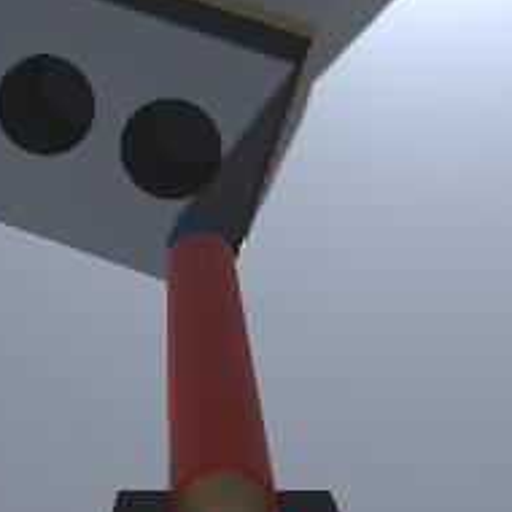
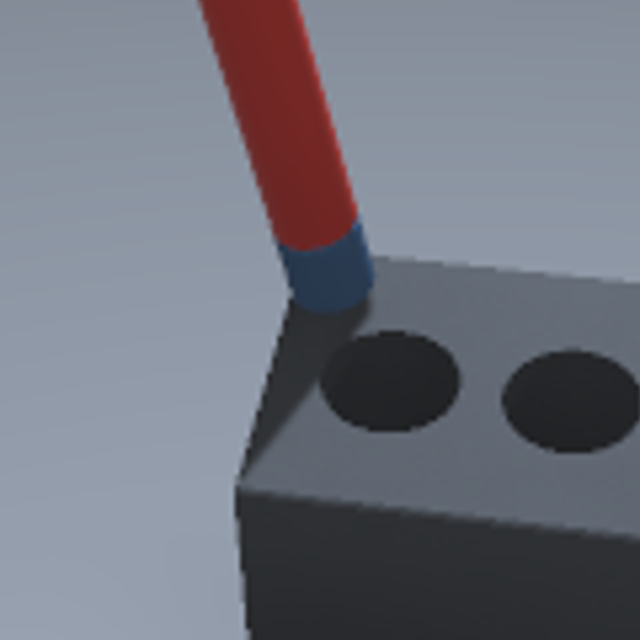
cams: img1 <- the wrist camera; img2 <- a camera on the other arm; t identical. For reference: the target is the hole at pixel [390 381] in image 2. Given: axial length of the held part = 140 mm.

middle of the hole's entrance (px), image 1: [170, 149]
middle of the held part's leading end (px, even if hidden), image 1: [198, 246]
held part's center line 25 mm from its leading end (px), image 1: [202, 282]
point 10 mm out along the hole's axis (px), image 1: [162, 159]
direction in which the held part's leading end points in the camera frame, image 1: [0.00, -0.20, 0.98]
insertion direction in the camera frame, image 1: [0.17, -0.19, 0.97]
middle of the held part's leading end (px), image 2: [334, 286]
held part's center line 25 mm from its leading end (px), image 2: [297, 161]
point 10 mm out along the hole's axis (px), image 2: [389, 331]
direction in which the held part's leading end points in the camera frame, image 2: [0.30, 0.68, 0.67]
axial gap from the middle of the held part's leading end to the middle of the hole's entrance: 1.9 mm
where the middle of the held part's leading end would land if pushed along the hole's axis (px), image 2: [334, 295]
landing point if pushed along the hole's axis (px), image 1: [200, 243]
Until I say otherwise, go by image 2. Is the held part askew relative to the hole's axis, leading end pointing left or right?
right
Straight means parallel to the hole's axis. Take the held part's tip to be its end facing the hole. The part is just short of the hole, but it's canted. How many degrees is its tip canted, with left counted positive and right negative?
-9.6°
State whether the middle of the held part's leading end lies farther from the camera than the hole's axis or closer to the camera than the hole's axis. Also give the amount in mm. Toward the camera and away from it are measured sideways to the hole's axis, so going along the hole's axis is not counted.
17.8 mm farther
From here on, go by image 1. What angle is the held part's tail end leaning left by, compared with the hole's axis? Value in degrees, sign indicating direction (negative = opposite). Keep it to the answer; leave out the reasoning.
-9.6
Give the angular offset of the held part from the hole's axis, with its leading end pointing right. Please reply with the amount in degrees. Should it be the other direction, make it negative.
-9.6
